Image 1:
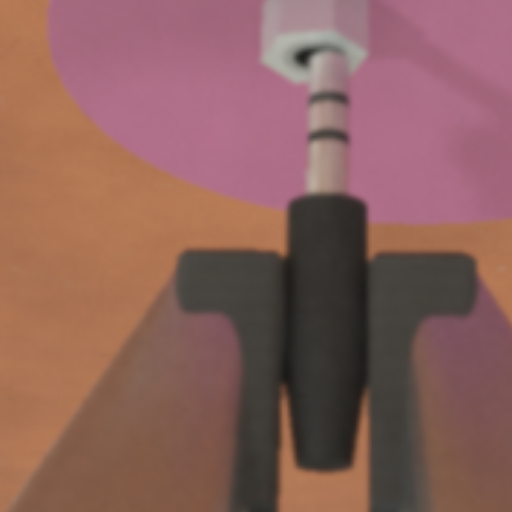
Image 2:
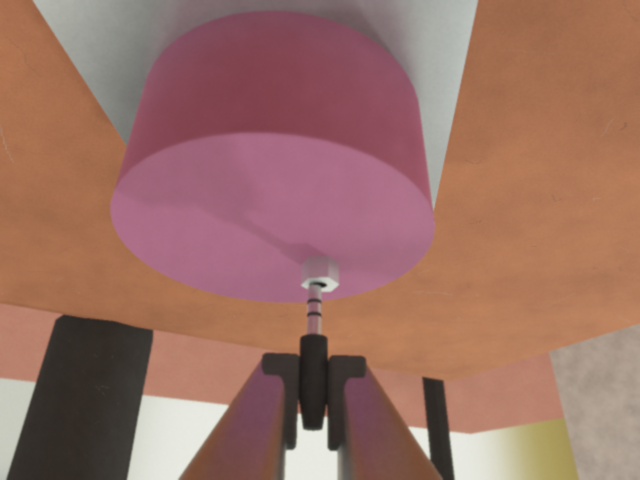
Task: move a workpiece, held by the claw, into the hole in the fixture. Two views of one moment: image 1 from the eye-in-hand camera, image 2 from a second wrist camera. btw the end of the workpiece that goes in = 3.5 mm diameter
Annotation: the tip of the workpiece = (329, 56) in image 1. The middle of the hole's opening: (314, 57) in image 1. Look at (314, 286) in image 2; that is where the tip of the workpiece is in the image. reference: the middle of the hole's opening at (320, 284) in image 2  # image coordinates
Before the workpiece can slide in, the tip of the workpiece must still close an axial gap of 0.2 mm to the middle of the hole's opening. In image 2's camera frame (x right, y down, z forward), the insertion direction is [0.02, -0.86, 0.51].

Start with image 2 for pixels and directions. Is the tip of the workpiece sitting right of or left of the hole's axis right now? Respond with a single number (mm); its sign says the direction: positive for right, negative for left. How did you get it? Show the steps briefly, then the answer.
Leading end at (314, 286), hole at (320, 284)
Gap along the axis ≈ 0.2 mm
Pushed straight in, it lands at (314, 285)
Its miss has a component of 5.5 px left
Scale that way ≈ 3.97 px/mm
Offset = 5.5 / 3.97 = 1.4 mm
Answer: -1.4
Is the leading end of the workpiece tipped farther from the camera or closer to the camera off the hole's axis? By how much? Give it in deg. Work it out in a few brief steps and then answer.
If it were straight, the workpiece would be seen about 65° from end-on
It's seen about 62° from end-on
Its tail end leans 65 - 62 = 3° closer to the camera, so its leading end points farther from the camera
Answer: Farther, 3°
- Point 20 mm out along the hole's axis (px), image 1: (310, 274)
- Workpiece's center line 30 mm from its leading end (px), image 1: (324, 408)
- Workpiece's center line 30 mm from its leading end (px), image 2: (312, 408)
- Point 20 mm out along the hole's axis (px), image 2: (319, 364)
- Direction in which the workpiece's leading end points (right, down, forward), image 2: [0.01, -0.83, 0.56]
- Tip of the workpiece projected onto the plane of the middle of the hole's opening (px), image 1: (329, 54)
